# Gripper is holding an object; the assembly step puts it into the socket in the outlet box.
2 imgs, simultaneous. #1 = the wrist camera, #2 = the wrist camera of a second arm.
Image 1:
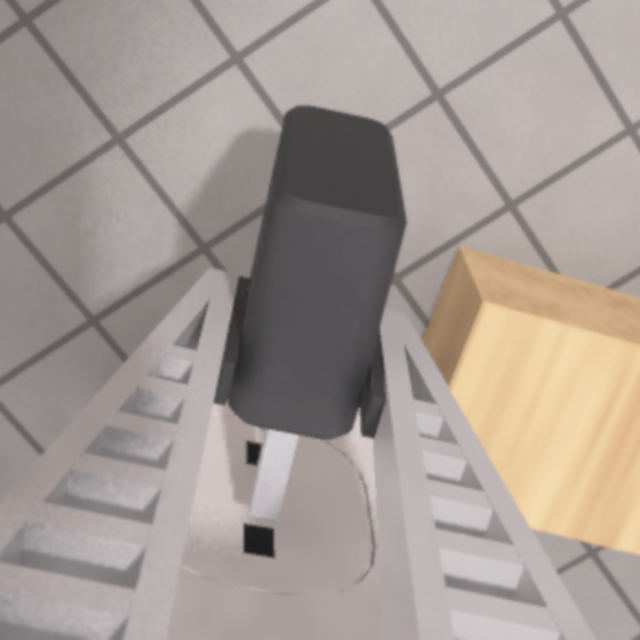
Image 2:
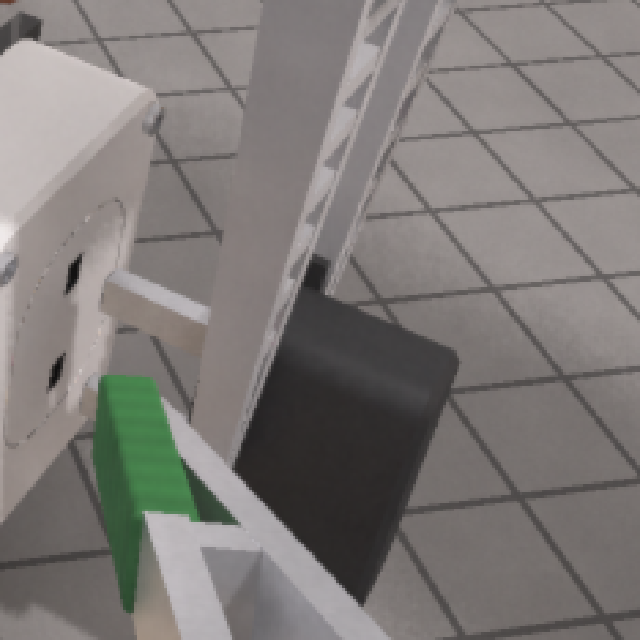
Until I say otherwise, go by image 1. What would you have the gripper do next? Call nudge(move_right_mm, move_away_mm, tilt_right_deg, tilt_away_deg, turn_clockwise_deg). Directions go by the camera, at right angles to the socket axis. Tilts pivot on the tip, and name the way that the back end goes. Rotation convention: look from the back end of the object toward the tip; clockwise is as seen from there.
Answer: nudge(-0.1, 0.0, 2, 1, -3)
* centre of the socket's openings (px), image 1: (259,494)
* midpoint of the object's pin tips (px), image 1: (268,463)
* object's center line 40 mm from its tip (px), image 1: (325,219)
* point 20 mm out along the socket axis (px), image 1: (290,380)
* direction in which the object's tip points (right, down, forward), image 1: [-0.22, 0.92, 0.33]
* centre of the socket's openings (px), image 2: (64,324)
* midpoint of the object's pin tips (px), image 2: (95,341)
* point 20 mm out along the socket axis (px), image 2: (178,383)
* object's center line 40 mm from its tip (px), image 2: (341,458)
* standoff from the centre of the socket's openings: 5.6 mm
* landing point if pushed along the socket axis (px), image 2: (64,325)
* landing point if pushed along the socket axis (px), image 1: (260,495)

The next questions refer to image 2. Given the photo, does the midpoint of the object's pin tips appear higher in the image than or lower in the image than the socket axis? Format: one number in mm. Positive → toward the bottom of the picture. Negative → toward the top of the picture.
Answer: 0.1
